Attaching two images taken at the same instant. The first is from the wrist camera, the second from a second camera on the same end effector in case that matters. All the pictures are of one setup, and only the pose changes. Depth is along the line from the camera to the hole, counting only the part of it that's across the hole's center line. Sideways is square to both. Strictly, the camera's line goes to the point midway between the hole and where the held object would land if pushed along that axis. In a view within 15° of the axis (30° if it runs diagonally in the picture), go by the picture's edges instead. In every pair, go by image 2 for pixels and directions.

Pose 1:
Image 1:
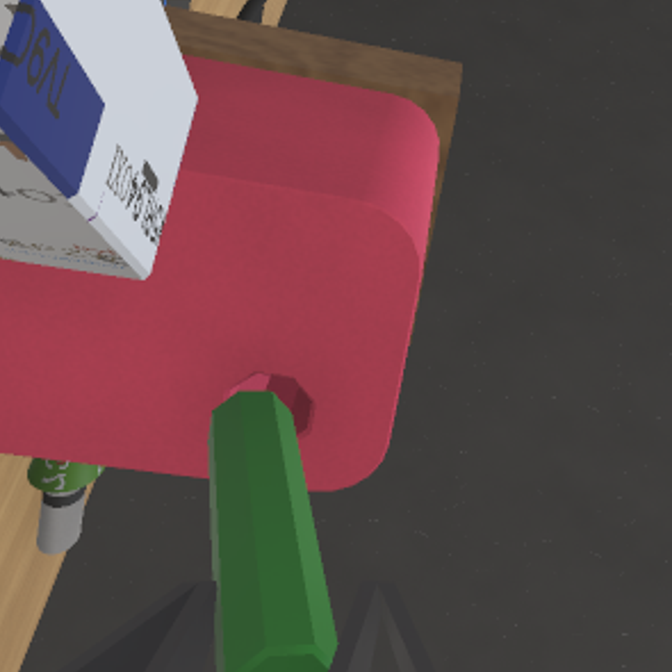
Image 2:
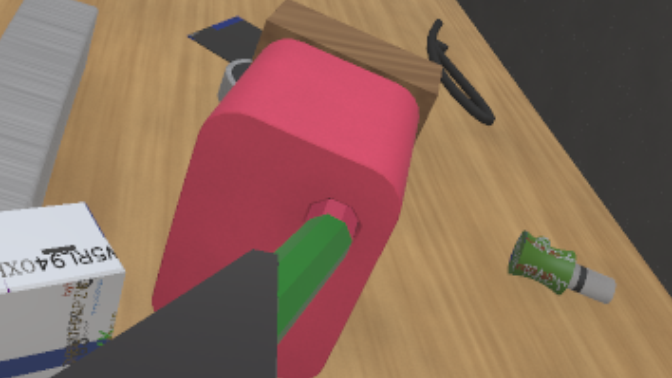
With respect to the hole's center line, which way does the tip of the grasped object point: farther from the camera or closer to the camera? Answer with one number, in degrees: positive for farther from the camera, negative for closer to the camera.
14.4
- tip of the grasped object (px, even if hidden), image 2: (328, 237)
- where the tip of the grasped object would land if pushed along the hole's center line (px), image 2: (330, 230)

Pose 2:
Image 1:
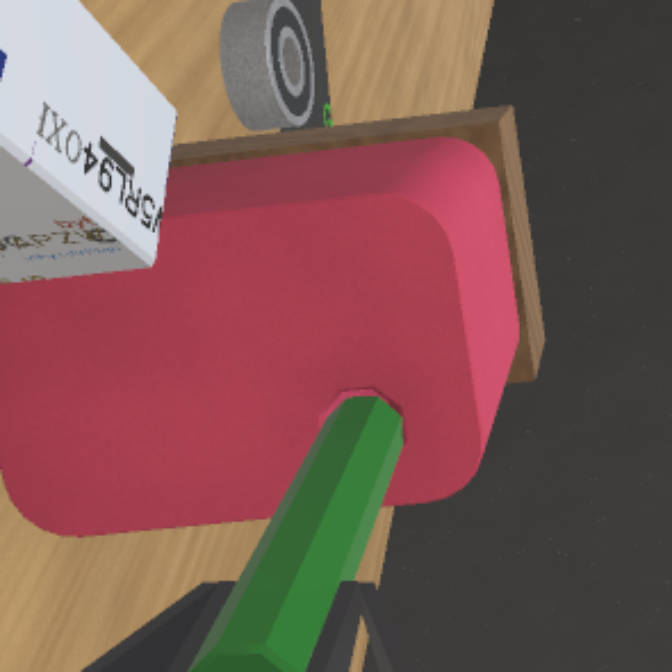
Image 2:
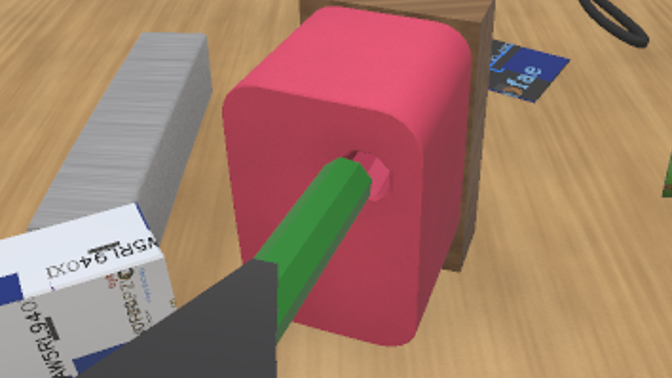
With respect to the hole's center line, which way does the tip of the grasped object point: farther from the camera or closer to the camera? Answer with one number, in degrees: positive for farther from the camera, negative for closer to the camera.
3.0
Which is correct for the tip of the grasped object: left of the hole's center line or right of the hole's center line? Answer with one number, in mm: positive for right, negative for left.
-2.4
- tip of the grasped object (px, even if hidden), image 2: (348, 179)
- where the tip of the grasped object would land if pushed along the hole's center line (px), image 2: (356, 166)

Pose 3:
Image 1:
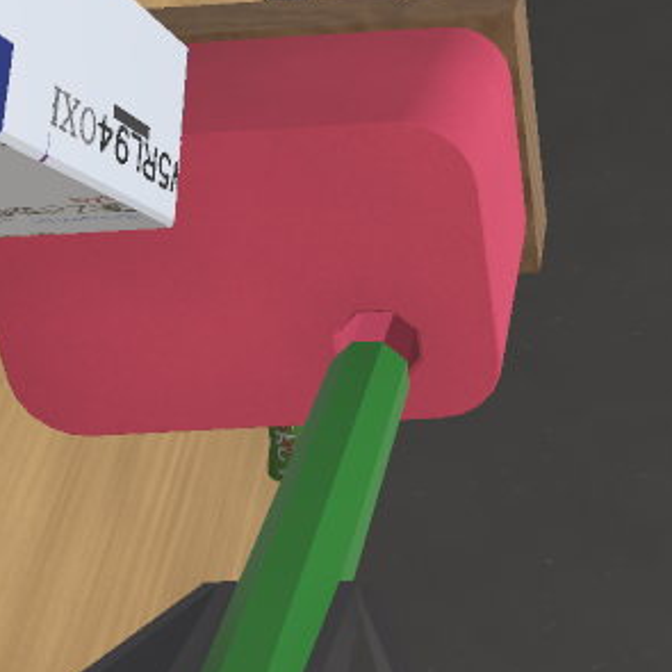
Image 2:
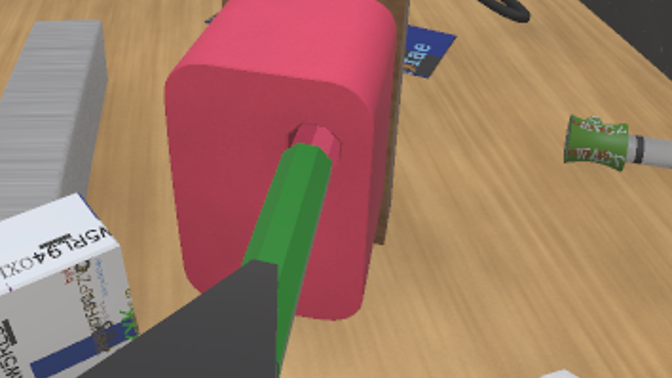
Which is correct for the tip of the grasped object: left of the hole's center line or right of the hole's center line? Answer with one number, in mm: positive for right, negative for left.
-0.1
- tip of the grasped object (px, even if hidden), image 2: (307, 163)
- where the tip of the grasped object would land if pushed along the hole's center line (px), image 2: (313, 147)

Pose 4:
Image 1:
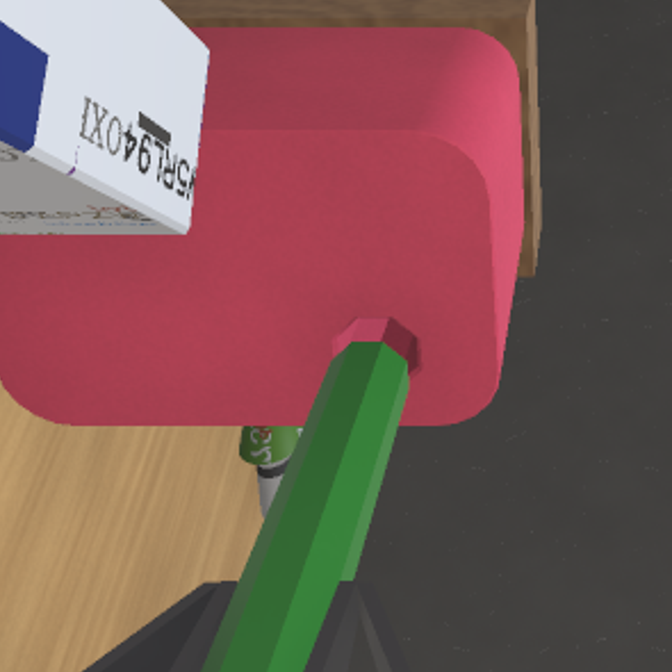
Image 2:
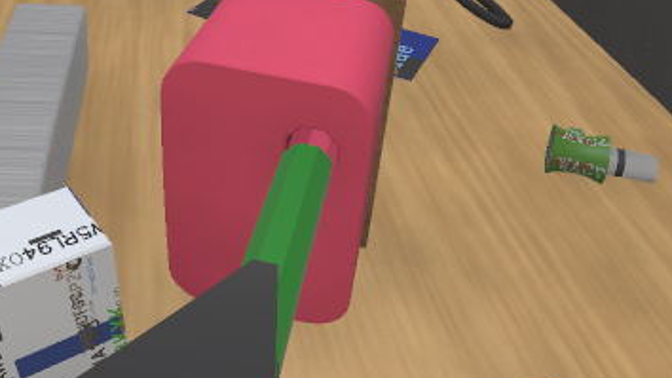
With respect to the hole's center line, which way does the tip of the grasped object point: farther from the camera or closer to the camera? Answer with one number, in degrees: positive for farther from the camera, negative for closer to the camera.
0.0
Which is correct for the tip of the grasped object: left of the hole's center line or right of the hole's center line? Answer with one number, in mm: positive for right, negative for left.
0.0
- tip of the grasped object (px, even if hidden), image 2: (307, 163)
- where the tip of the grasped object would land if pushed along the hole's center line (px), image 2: (311, 152)

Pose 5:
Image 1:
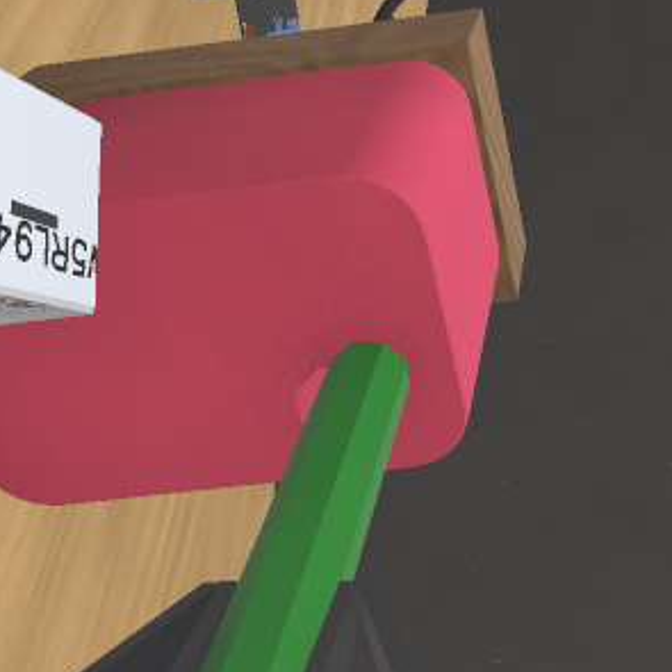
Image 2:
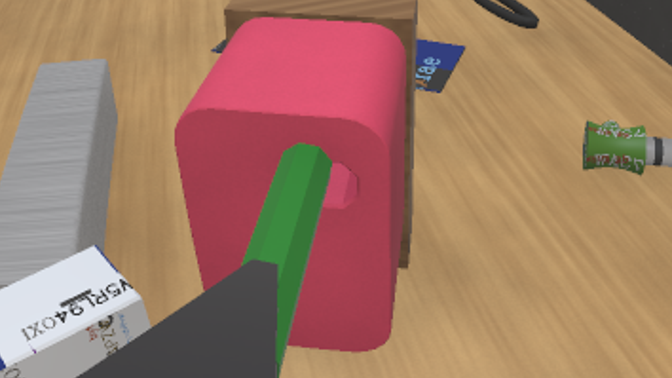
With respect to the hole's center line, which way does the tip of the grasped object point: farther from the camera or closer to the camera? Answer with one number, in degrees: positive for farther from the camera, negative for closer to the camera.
0.0
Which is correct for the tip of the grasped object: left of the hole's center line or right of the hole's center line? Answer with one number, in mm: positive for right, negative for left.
-5.9
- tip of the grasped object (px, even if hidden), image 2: (307, 163)
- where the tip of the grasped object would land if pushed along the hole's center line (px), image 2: (307, 162)
